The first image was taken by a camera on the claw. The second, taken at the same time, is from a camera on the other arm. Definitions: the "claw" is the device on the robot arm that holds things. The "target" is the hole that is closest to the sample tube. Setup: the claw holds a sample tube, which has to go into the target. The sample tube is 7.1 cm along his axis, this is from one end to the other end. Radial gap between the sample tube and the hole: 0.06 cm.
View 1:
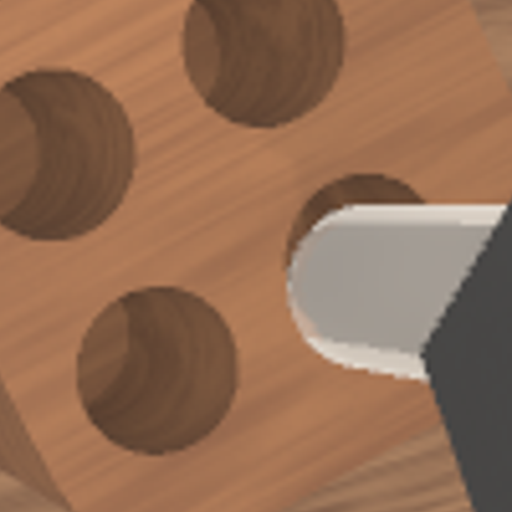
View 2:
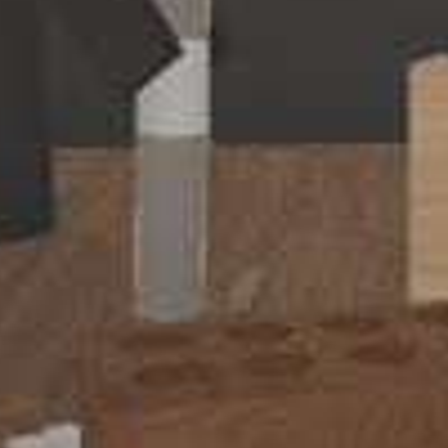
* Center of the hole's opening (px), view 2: (170, 374)
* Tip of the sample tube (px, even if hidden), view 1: (361, 285)
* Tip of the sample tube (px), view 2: (169, 313)
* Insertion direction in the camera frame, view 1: [-0.15, -0.10, 0.98]
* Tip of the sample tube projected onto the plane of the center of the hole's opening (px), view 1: (313, 277)
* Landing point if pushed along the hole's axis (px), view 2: (170, 365)
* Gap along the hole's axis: 10.4 mm
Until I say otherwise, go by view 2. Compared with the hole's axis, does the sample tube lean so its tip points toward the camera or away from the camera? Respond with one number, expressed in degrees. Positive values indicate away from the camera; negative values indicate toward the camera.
0
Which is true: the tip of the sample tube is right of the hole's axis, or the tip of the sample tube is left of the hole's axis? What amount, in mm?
Right, 0.1 mm
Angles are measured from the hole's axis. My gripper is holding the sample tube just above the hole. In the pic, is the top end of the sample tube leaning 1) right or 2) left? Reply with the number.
1
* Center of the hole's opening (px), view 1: (365, 257)
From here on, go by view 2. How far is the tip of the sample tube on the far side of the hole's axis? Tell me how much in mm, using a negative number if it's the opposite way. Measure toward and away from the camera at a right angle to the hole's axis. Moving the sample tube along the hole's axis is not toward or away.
5.0
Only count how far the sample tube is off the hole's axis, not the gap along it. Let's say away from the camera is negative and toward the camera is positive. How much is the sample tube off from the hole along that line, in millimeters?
-5.0 mm
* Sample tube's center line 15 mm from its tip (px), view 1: (438, 293)
